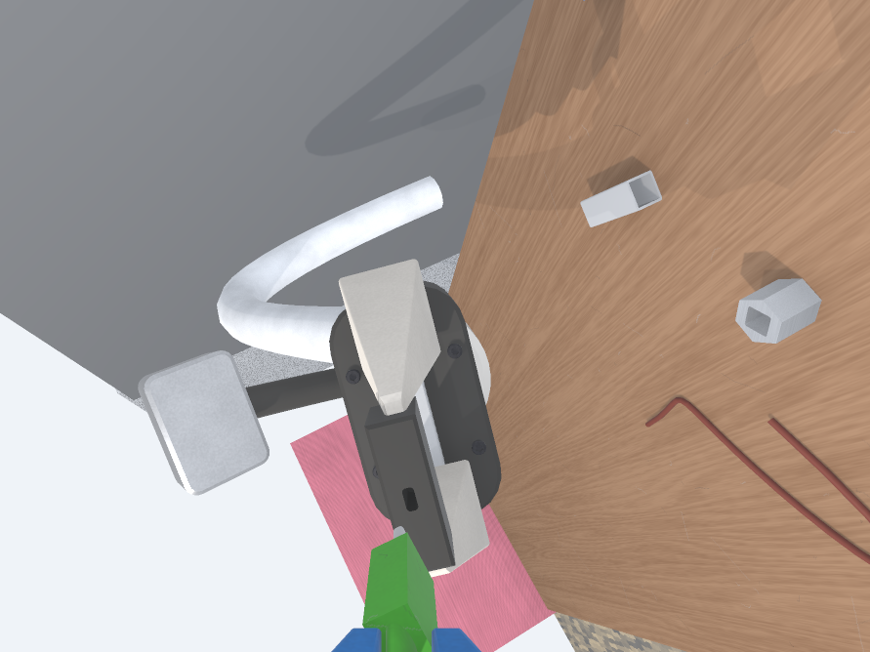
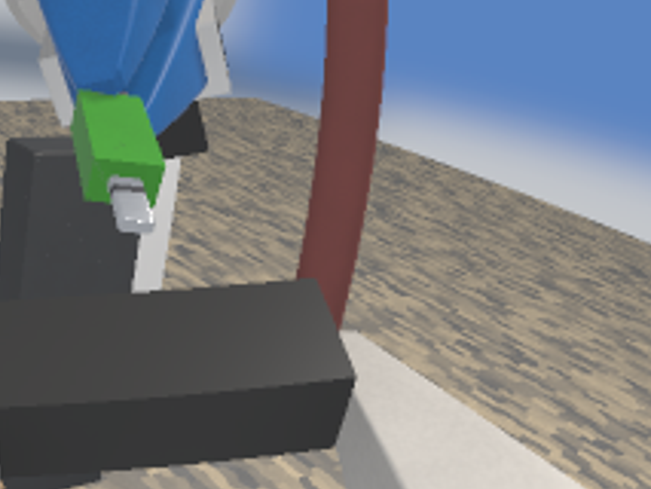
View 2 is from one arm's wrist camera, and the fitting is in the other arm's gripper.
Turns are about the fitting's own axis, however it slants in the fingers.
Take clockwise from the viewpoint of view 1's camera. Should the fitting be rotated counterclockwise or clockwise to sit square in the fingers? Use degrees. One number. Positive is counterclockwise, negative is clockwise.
-27

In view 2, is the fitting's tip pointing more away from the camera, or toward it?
Toward

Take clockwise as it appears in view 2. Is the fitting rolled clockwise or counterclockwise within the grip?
Clockwise
